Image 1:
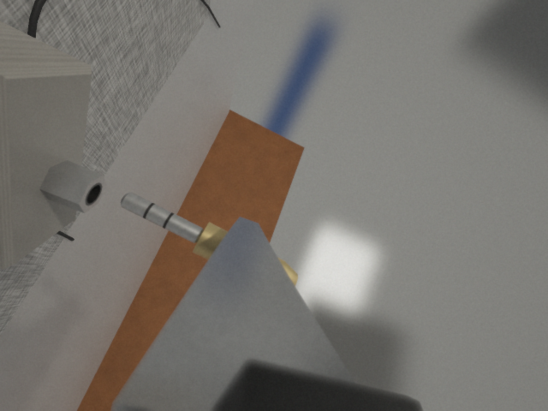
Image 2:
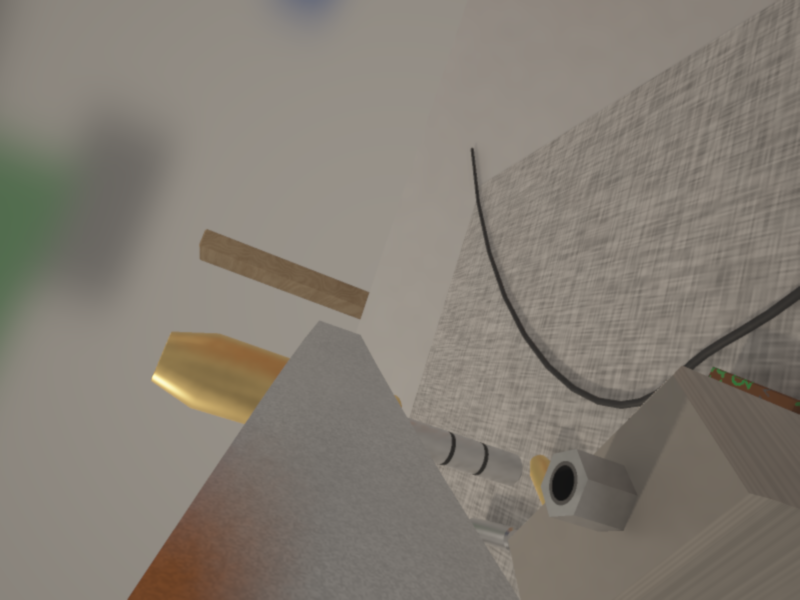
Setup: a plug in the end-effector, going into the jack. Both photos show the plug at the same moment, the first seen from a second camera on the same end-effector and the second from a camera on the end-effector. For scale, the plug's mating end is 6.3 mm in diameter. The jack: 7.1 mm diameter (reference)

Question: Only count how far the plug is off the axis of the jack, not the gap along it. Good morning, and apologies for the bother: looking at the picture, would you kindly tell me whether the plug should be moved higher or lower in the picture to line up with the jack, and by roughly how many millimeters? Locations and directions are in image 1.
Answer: Lower, by 2.6 mm
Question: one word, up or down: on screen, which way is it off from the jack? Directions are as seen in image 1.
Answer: up
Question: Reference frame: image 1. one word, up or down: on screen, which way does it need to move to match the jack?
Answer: down
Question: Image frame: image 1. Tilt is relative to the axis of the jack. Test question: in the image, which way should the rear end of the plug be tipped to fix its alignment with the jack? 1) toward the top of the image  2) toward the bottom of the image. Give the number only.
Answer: 1
